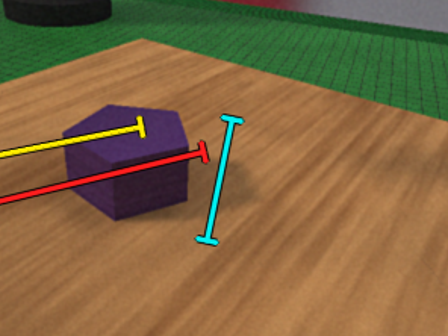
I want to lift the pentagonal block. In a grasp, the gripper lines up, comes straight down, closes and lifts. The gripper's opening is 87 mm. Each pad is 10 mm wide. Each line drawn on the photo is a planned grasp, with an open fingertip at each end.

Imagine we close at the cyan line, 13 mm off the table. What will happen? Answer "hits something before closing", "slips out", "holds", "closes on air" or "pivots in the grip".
closes on air
